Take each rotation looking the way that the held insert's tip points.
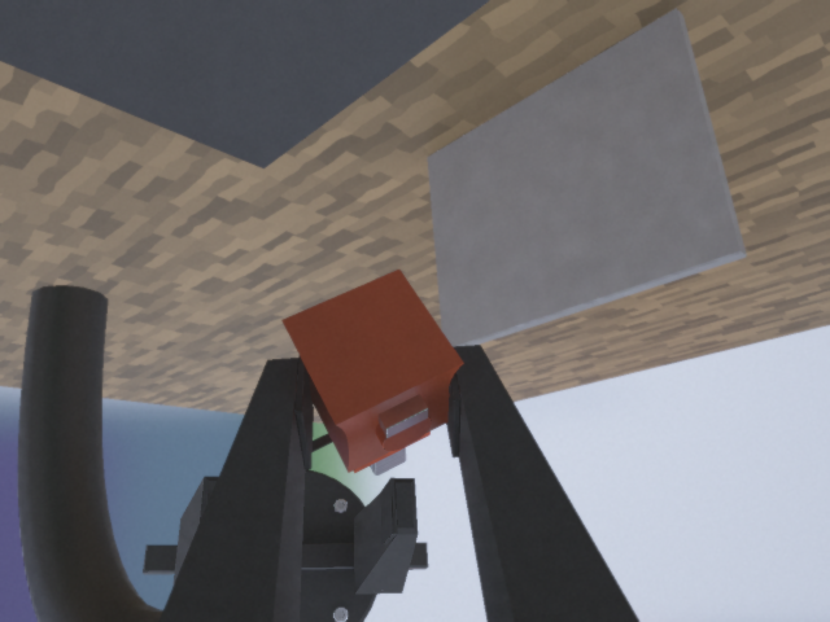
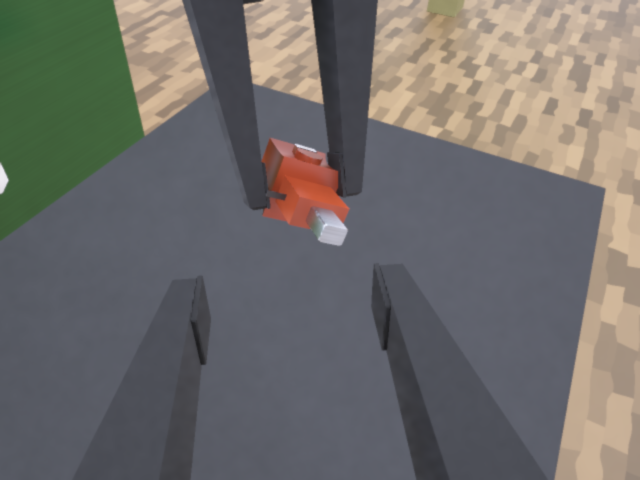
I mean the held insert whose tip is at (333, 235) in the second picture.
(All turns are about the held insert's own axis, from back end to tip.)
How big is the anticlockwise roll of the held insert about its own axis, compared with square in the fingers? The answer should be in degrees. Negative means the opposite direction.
23
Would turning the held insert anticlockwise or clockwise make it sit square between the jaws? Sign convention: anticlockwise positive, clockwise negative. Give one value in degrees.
-23
